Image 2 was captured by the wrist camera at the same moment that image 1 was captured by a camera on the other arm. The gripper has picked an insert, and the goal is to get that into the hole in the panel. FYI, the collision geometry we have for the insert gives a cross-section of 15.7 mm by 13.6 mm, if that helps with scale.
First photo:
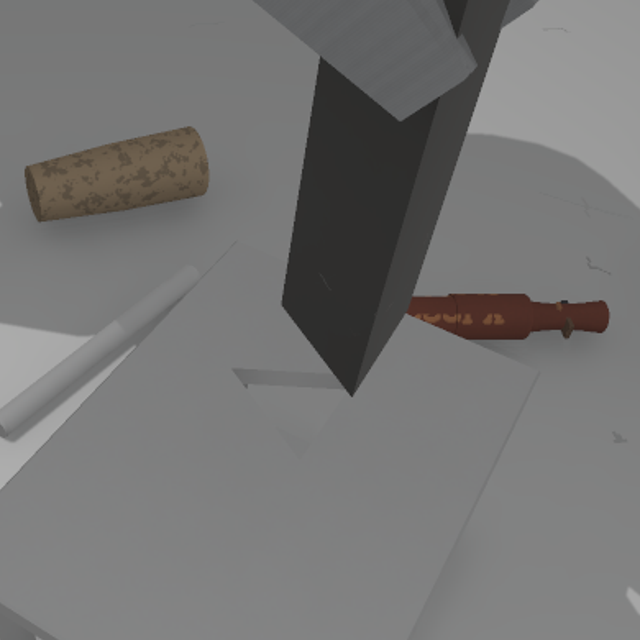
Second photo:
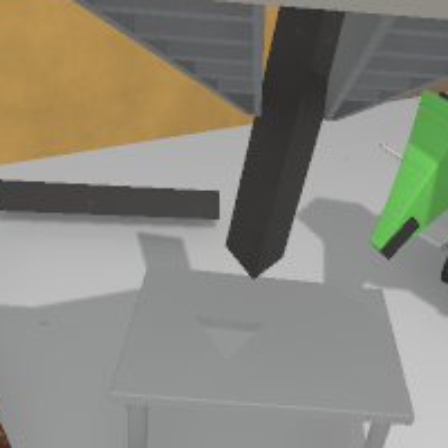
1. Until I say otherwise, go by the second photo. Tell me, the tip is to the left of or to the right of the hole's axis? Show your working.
Tip at (254,260), hole at (228,333)
Gap along the axis ≈ 20.2 mm
Pushed straight in, it lands at (246,320)
Its miss has a component of 15.4 px right
Scale that way ≈ 3.65 px/mm
Offset = 15.4 / 3.65 = 4.2 mm
Answer: right

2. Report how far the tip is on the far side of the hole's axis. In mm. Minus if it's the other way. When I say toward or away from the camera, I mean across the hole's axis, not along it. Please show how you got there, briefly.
The second photo: tip at (254,260), hole at (228,333)
The first photo: tip at (346,336), hole at (296,399)
Let g be the gap along the axis, d the offset away from the second photo's camera, and s the offset to the right in the second photo
s ≈ 4.2 mm
In the second photo it looks 19.3 mm out along the axis: 0.76 g + 0.65 d - 0.01 s = 19.3
In the first photo it looks 4.4 mm across the axis (right is positive): 0.94 d - 0.35 s = 4.4
Solving: g = 20.1 mm, d = 6.2 mm
Answer: 6.2

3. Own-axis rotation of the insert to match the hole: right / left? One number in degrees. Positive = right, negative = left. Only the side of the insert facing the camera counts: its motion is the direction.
0

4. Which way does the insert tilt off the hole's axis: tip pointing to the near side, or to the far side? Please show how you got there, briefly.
If it were straight, the insert would be seen about 56° from end-on
It's seen about 59° from end-on
Its upper end leans 59 - 56 = 3° to the far side, so its tip points to the near side
Answer: near side

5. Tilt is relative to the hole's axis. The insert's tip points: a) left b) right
a

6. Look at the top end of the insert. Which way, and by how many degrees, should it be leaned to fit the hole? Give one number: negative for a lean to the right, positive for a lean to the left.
+6°
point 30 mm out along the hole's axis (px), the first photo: (330,234)
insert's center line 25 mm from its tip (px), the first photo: (387,178)
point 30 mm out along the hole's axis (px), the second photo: (239,239)
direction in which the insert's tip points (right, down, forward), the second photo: [-0.26, 0.82, 0.52]
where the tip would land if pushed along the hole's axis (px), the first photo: (320,439)
